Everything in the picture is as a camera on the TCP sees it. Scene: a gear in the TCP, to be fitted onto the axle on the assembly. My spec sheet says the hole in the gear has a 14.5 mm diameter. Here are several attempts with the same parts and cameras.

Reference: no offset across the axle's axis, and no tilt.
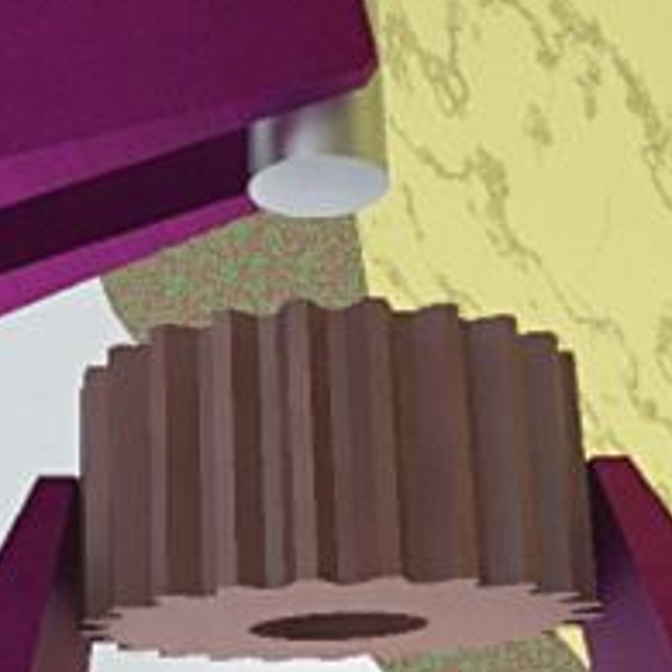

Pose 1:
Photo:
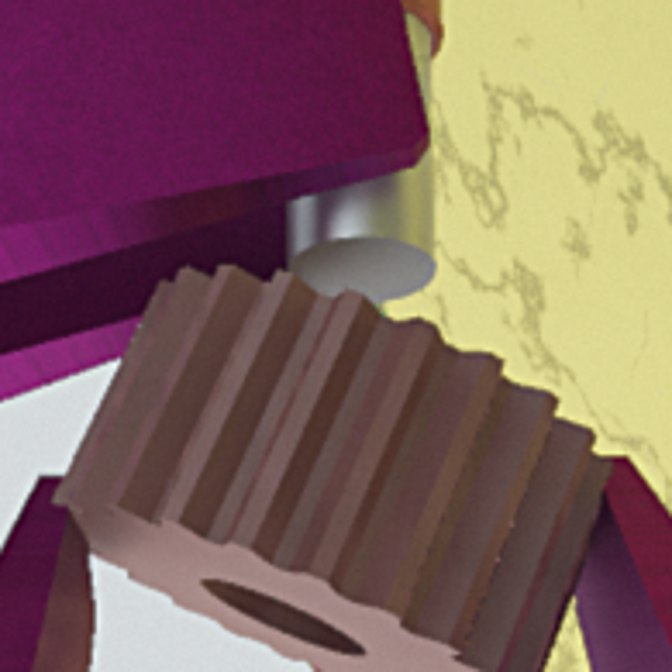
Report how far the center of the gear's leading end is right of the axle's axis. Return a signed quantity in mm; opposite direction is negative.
1
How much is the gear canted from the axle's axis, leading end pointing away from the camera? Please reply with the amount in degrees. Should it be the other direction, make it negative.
-2
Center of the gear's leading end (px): (378, 398)
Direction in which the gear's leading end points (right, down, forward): [0.40, -0.87, 0.28]
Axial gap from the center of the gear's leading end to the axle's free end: 9 mm

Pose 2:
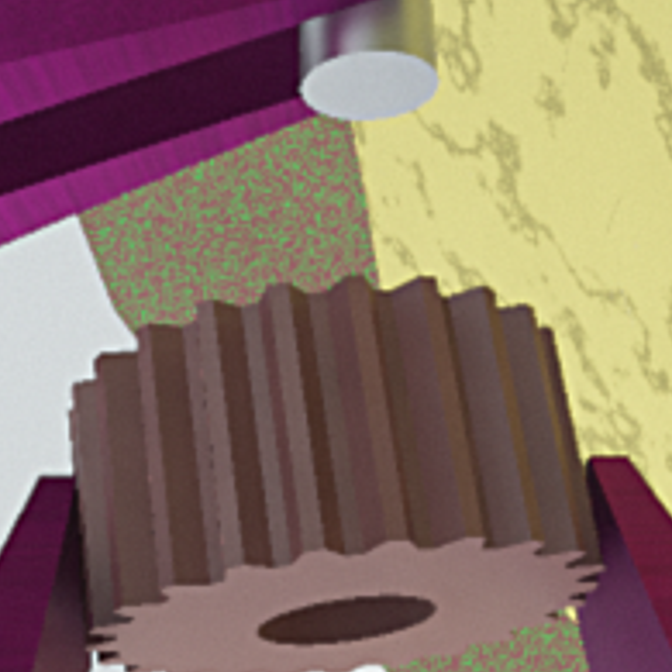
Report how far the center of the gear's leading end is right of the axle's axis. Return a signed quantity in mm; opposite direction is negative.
-6
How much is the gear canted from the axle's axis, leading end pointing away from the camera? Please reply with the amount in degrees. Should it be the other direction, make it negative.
5
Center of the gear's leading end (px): (313, 390)
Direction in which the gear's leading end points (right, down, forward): [-0.13, -0.92, 0.37]
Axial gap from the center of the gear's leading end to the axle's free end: 28 mm

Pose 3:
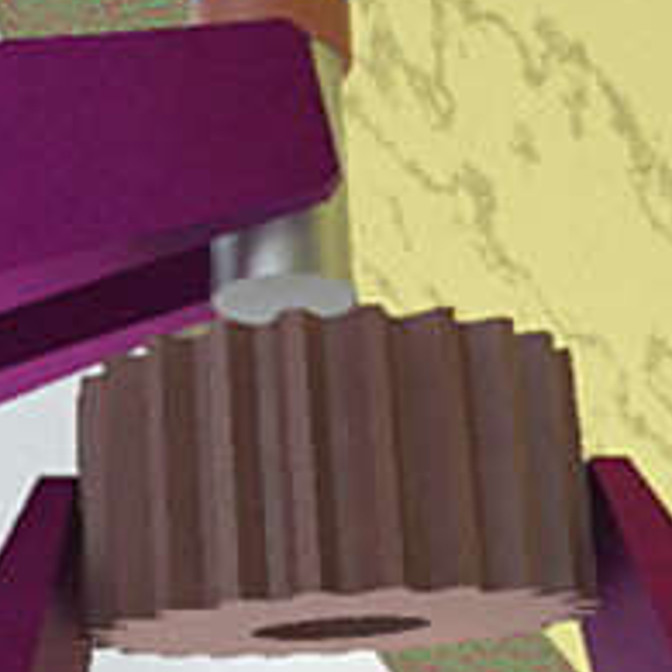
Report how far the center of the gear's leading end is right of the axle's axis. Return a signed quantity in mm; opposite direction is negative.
3
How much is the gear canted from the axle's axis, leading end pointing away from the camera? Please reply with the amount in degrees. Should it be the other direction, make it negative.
-1
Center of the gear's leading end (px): (324, 387)
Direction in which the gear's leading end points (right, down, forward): [-0.06, -0.96, 0.26]
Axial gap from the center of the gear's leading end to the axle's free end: 8 mm

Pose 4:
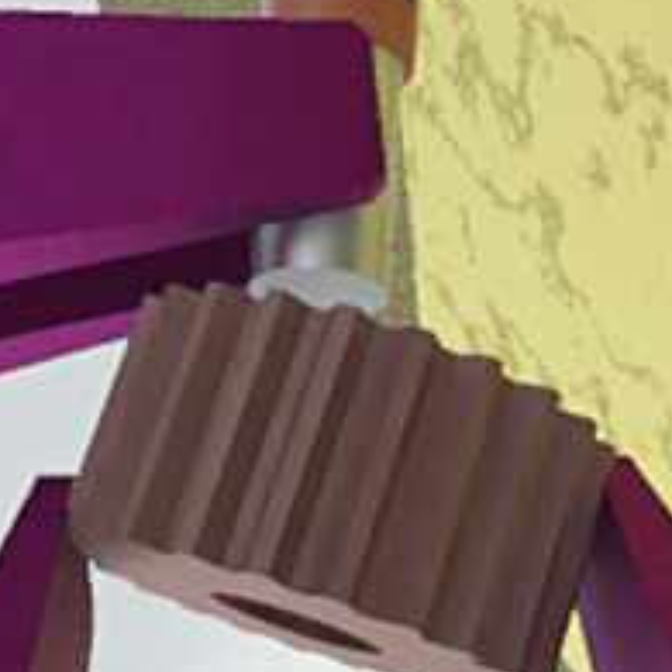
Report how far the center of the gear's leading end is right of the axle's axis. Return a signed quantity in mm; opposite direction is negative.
5
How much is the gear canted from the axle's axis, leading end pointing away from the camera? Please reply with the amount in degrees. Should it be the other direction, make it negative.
-1
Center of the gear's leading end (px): (372, 394)
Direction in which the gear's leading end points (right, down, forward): [0.32, -0.92, 0.24]
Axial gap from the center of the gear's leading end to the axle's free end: 10 mm

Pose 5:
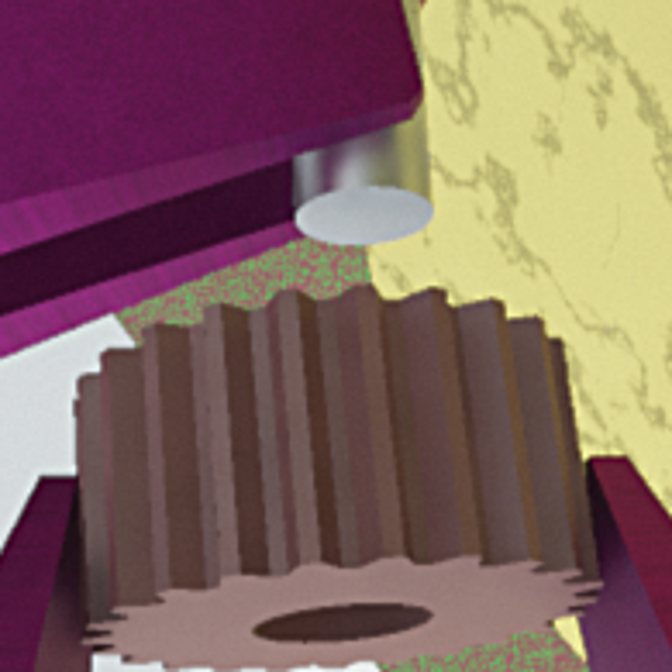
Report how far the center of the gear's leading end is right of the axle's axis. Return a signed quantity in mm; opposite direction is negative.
-5
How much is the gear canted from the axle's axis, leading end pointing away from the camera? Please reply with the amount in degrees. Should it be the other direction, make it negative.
3
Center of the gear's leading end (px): (320, 388)
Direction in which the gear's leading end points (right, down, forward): [-0.08, -0.94, 0.34]
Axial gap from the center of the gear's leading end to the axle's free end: 17 mm

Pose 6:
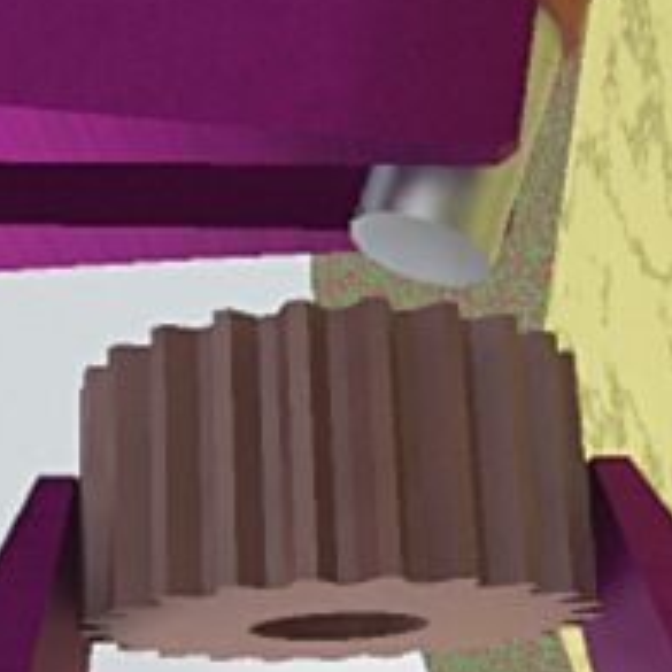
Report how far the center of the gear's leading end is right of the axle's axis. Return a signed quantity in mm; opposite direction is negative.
-4
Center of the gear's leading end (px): (328, 387)
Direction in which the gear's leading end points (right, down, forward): [-0.03, -0.96, 0.29]
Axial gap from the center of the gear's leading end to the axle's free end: 13 mm

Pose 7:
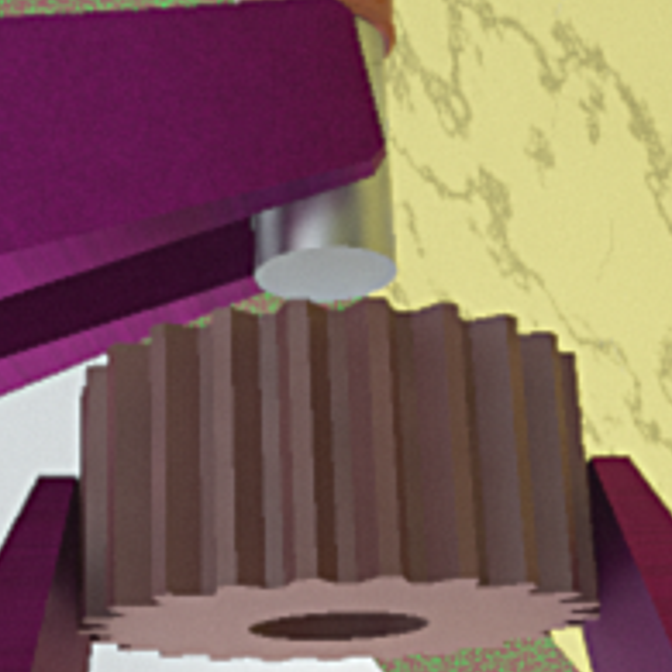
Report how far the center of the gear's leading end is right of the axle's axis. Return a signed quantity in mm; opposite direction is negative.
0
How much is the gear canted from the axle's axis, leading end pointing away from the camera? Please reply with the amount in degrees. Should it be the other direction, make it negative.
0
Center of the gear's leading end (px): (328, 387)
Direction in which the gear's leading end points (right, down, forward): [-0.03, -0.96, 0.29]
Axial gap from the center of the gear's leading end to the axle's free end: 10 mm
